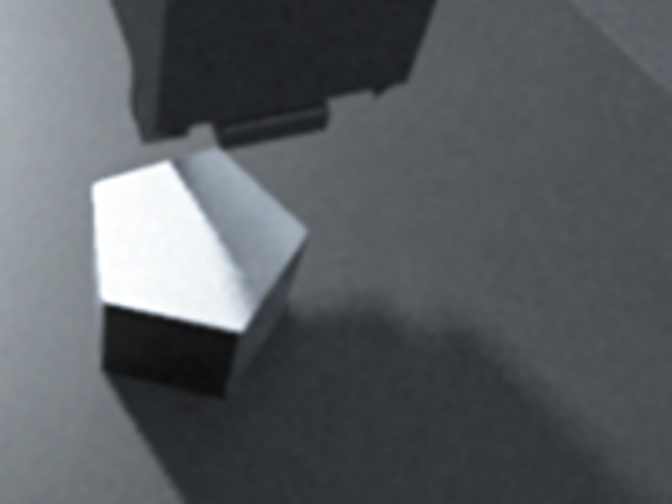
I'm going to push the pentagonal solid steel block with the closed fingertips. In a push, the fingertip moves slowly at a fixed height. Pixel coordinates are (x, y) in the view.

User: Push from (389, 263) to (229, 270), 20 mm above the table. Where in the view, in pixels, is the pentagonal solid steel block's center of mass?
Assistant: (187, 276)

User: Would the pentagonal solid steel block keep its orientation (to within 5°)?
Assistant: Yes.
